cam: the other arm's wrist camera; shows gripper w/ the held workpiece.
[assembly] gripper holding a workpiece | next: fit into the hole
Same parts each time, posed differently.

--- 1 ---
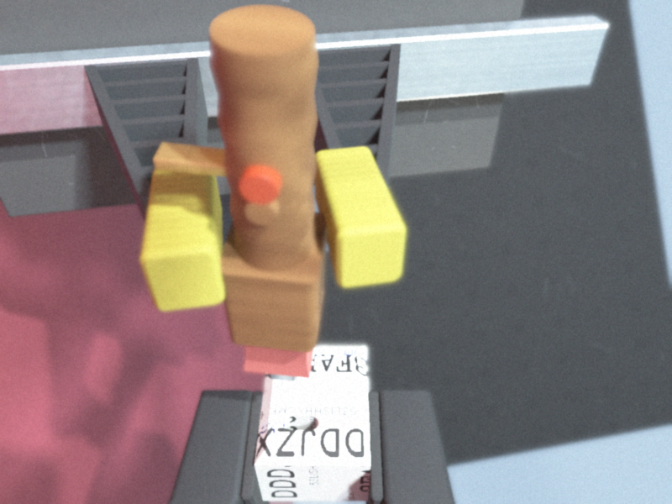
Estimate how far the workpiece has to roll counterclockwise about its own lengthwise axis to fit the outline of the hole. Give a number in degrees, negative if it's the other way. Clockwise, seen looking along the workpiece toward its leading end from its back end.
+5.3
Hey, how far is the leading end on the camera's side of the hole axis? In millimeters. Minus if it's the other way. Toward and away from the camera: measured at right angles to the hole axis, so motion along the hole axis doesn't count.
-2
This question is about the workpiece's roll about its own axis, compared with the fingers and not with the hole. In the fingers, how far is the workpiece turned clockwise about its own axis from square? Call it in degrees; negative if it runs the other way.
+16.1
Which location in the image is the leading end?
(282, 375)
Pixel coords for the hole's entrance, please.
(301, 422)
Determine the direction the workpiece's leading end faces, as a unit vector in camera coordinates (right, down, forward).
[-0.05, 0.66, 0.75]

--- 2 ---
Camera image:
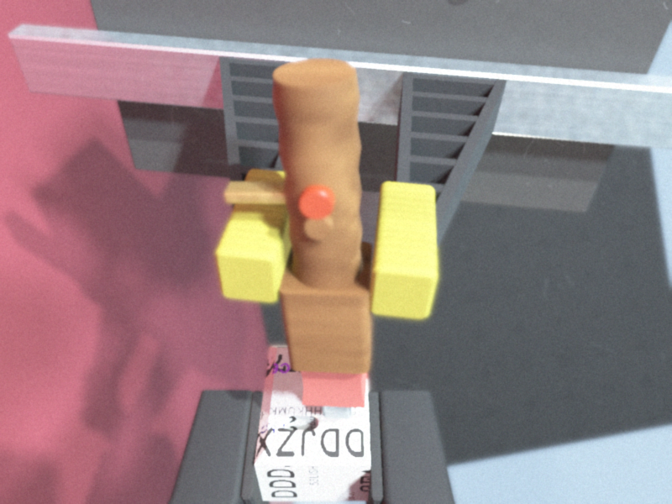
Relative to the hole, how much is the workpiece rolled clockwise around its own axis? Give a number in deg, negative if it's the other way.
+4.8
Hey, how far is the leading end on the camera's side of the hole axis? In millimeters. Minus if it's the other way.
+1
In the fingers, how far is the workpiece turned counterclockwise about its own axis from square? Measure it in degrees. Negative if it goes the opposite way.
+1.1
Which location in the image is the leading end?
(337, 414)
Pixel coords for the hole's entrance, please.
(301, 422)
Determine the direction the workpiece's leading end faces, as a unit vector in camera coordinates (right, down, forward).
[0.04, 0.79, 0.61]

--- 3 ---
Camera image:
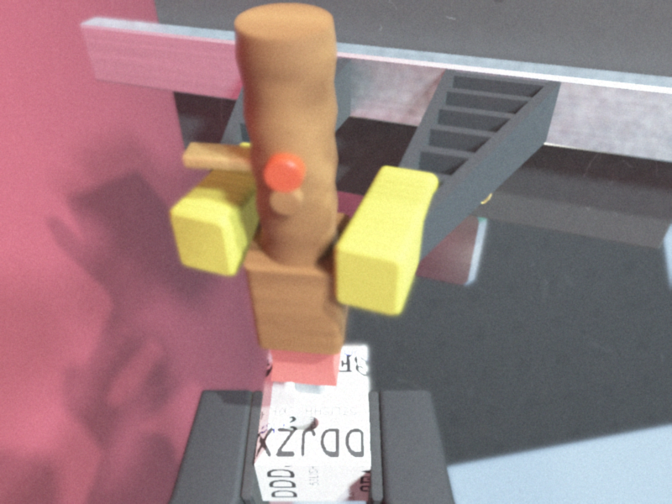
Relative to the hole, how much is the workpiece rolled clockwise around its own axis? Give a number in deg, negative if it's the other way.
+6.1
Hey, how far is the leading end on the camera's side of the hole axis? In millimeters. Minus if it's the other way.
0
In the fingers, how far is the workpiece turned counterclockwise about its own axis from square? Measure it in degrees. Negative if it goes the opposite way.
+12.8
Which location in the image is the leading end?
(310, 388)
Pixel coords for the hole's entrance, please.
(301, 422)
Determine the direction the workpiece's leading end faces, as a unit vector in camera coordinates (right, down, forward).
[0.01, 0.73, 0.68]

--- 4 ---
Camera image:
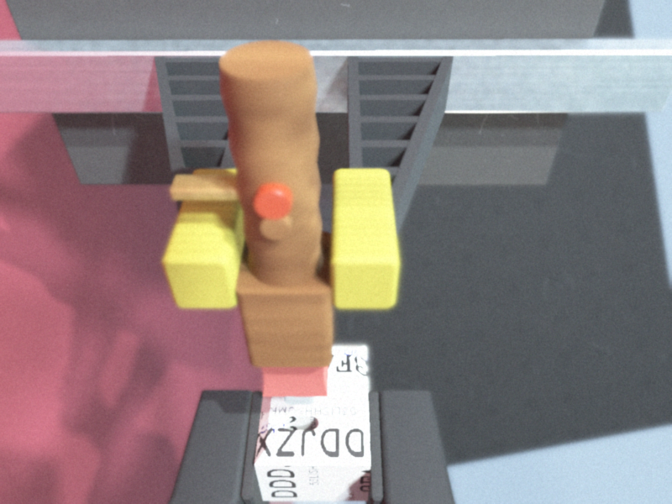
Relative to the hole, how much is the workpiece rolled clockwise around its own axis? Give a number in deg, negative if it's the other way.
0.0
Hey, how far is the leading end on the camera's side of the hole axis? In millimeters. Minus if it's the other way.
0
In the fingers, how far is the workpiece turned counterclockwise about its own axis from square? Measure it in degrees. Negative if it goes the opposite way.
0.0
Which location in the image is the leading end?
(299, 400)
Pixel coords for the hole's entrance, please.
(301, 422)
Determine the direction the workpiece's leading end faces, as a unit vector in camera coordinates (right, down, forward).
[0.01, 0.73, 0.68]

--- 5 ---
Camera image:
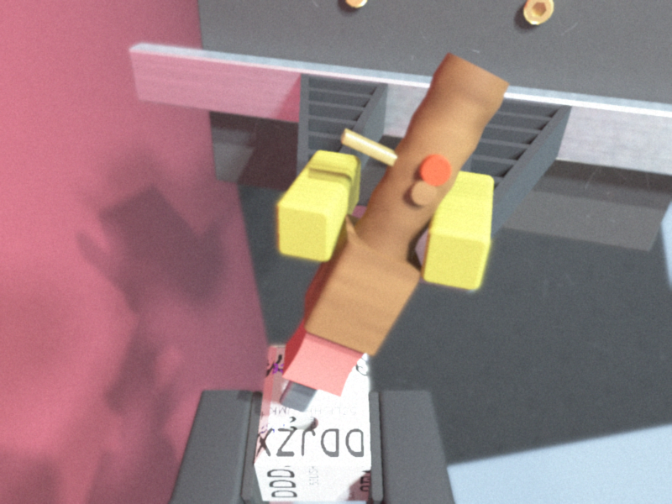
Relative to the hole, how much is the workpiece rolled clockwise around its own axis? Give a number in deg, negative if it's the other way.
+2.1
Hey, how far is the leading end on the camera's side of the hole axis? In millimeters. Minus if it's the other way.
+1
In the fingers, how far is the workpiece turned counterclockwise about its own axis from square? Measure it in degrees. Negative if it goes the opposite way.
+17.1
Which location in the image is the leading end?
(293, 405)
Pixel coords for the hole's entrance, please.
(301, 422)
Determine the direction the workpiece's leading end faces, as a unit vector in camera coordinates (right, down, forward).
[-0.42, 0.83, 0.37]

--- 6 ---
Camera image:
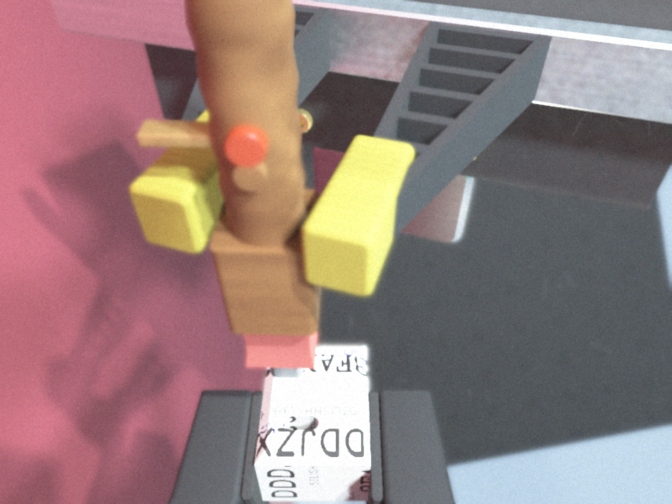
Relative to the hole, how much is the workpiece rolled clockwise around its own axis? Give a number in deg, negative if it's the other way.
+1.7
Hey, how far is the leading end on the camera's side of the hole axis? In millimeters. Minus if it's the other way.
-1
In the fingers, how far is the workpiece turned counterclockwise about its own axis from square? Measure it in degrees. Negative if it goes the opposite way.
+16.7
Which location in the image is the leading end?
(287, 372)
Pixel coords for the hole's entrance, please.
(301, 422)
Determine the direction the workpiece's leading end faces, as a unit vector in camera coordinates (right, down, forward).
[0.01, 0.71, 0.70]

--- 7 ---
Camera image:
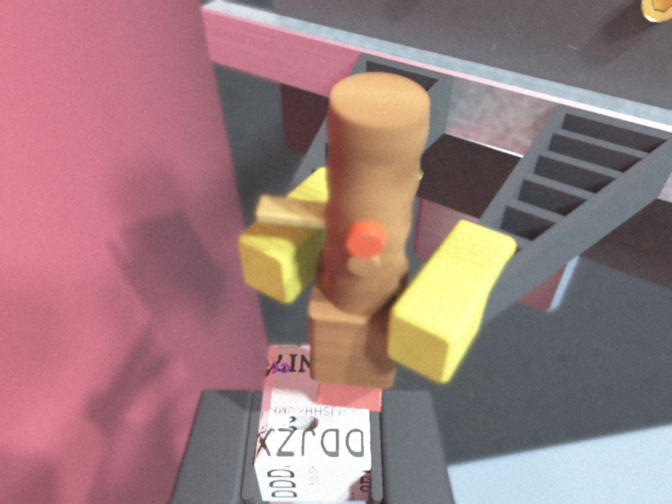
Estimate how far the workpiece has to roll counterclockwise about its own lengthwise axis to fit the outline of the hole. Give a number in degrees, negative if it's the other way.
+5.2
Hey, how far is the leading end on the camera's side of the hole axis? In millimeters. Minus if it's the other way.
+1
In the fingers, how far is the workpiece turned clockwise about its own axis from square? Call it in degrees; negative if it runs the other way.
-27.4
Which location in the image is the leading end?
(347, 405)
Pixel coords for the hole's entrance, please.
(301, 422)
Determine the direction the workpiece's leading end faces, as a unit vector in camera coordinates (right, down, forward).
[-0.03, 0.67, 0.74]

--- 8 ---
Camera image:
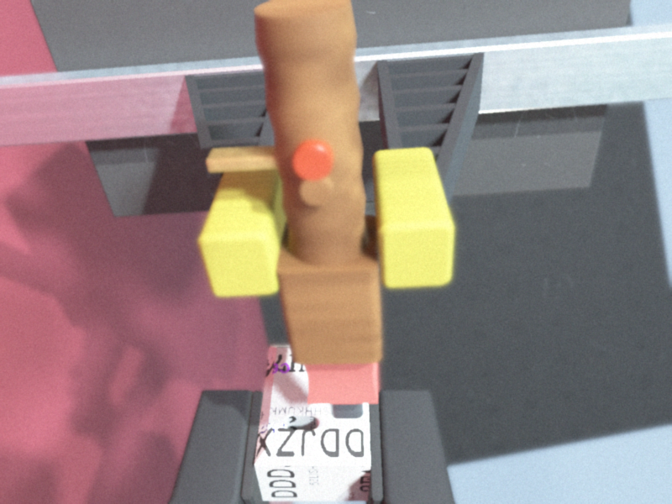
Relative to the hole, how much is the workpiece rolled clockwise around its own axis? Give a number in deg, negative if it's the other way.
+2.0
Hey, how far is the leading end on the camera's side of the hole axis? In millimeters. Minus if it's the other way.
+6
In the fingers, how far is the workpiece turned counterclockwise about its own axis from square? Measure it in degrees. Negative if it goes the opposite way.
-2.0
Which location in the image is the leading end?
(347, 413)
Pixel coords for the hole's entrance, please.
(301, 422)
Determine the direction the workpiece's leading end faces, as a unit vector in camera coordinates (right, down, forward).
[0.08, 0.80, 0.59]
